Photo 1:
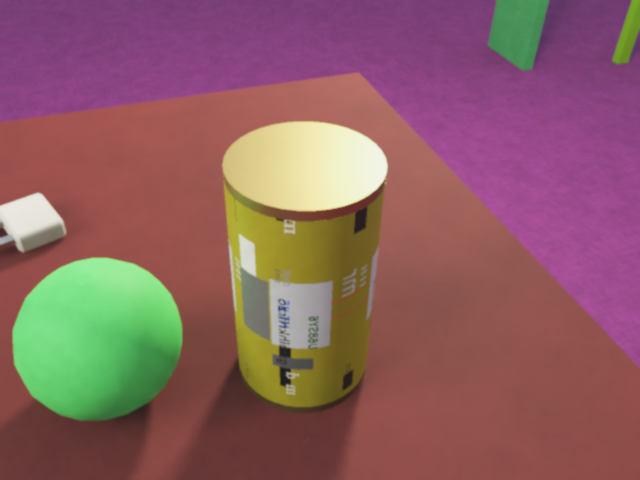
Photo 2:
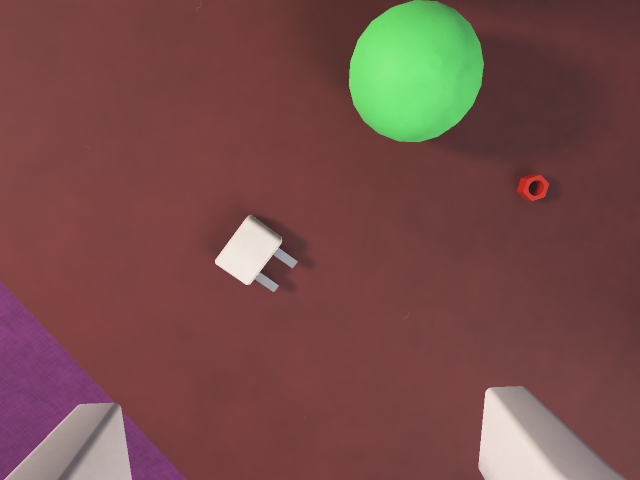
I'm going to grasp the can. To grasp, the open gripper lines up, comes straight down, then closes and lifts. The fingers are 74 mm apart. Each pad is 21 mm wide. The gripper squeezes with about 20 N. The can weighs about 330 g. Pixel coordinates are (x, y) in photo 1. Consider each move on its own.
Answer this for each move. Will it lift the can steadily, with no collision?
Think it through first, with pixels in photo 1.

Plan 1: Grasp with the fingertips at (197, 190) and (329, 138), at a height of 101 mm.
Way in: clear.
The fingers overlap it by 21 mm from their tips.
They meet a corner or a slope.
That's too steep for friction to hold.
Answer: No.

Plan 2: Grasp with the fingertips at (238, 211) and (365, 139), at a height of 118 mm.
Way in: clear.
The fingers overlap it by 4 mm from their tips.
Width at the pads: 65 mm
Once gripped, the pads press on it head-on.
Weight: about 330 g
Center of mass: (303, 273), 2 mm horizontally from the middle of where it's gripped
The pads can hold that.
Answer: Yes.

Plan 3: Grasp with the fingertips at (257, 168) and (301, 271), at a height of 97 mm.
Way in: clear.
The fingers overlap it by 25 mm from their tips.
Width at the pads: 64 mm
Once gripped, the pads press on it about 5° from head-on.
Weight: about 330 g
Center of mass: (303, 273), 12 mm horizontally from the middle of where it's gripped
The pads can hold that.
Answer: Yes.

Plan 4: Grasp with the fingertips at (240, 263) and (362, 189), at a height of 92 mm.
Way in: clear.
The fingers overlap it by 30 mm from their tips.
Width at the pads: 65 mm
Once gripped, the pads press on it head-on.
Weight: about 330 g
Center of mass: (303, 273), 2 mm horizontally from the middle of where it's gripped
The pads can hold that.
Answer: Yes.

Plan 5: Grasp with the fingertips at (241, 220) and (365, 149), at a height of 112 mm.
Way in: clear.
The fingers overlap it by 10 mm from their tips.
Width at the pads: 65 mm
Once gripped, the pads press on it head-on.
Weight: about 330 g
Center of mass: (303, 273), 1 mm horizontally from the middle of where it's gripped
The pads can hold that.
Answer: Yes.

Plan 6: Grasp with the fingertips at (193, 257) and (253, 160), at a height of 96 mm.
Way in: clear.
The fingers overlap it by 26 mm from their tips.
They meet a corner or a slope.
That's too steep for friction to hold.
Answer: No.
